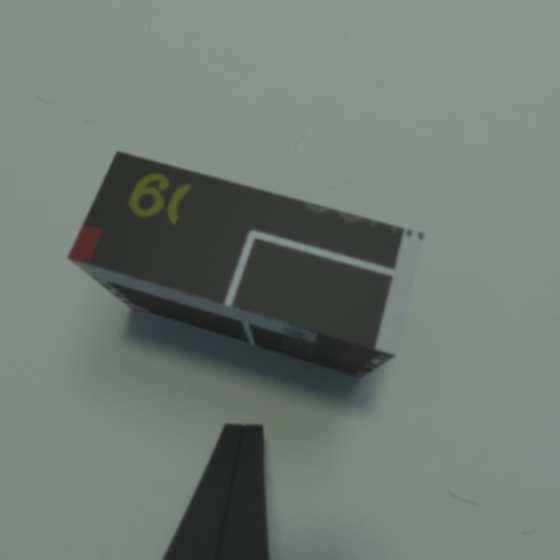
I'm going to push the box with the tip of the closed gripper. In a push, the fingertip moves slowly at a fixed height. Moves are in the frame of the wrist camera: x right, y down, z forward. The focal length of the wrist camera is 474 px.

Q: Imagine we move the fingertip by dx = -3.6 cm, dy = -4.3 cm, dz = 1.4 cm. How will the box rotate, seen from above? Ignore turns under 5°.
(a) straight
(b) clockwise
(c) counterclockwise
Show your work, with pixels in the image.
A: The push goes from (244, 443) to (122, 274).
In the image, it goes mostly up.
The center of mass is at (252, 276). Projected to the push's height, it's at (256, 291).
The push's line passes left of the center of mass.
Pushing up, left of the center of mass, turns it clockwise.
Answer: b

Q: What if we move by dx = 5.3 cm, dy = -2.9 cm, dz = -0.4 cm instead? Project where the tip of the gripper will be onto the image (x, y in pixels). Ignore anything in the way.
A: (458, 332)

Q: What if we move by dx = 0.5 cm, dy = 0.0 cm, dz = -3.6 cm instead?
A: (255, 512)

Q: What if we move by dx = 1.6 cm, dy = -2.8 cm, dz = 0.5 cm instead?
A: (304, 331)

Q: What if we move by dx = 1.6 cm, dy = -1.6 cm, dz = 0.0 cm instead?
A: (308, 379)
